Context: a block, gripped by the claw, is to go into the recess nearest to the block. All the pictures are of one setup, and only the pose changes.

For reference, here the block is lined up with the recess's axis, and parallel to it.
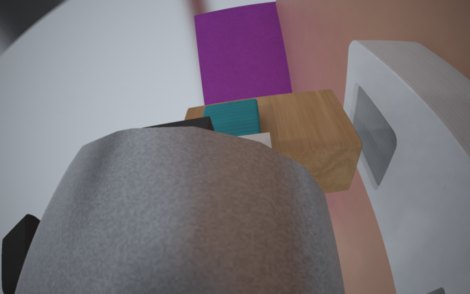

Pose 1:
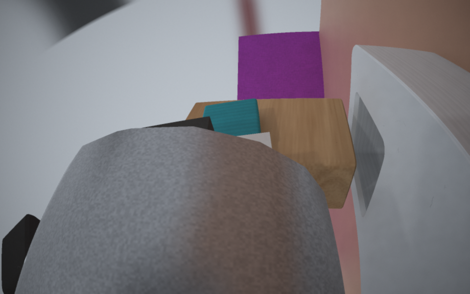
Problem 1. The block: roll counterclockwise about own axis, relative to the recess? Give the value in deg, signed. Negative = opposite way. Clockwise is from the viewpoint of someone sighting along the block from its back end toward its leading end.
-9
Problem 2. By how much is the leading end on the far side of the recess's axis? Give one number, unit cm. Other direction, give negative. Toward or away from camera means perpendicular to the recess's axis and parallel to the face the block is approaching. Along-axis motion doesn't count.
0.77
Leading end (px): (344, 151)
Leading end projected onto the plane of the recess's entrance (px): (357, 152)

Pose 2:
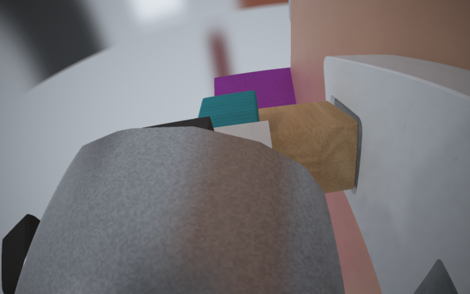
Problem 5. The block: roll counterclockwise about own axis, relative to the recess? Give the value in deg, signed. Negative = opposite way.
2
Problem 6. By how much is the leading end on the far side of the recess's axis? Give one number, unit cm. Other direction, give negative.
0.00
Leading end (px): (340, 140)
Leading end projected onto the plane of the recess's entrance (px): (343, 139)

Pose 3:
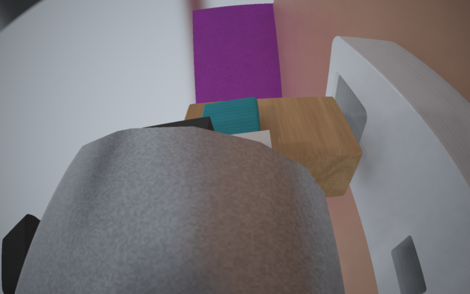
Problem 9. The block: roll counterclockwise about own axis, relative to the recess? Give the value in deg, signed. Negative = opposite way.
0
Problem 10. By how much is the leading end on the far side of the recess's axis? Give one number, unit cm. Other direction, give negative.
-1.75
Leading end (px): (339, 144)
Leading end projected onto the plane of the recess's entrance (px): (357, 143)

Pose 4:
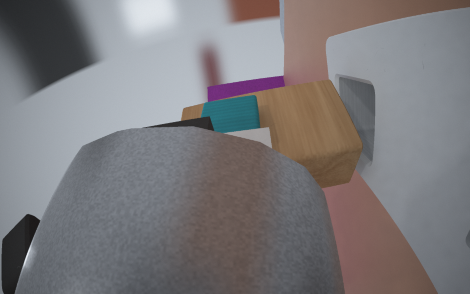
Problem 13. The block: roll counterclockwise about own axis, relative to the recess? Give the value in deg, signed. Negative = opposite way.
-32
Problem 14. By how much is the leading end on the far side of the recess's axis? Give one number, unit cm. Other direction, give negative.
0.11
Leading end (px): (341, 130)
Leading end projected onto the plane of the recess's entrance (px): (352, 128)

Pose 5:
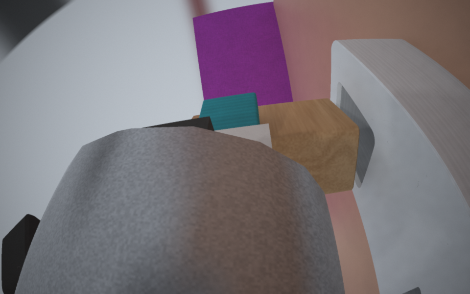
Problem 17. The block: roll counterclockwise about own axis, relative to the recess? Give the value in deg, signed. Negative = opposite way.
17
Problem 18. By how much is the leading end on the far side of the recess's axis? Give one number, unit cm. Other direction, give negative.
-0.24
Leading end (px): (341, 139)
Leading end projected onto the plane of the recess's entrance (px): (352, 138)

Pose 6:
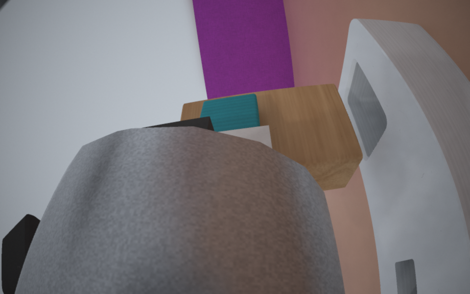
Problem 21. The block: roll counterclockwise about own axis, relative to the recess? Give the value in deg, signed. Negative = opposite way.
0
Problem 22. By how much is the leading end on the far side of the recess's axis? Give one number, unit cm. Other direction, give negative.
-0.98
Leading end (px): (341, 135)
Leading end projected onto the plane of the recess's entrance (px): (370, 132)

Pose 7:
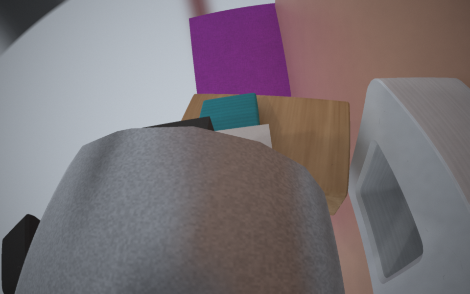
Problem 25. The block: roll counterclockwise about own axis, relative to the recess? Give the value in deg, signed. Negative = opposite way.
-15
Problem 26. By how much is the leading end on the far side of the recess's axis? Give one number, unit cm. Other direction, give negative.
1.71
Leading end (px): (343, 160)
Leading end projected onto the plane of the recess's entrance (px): (358, 158)
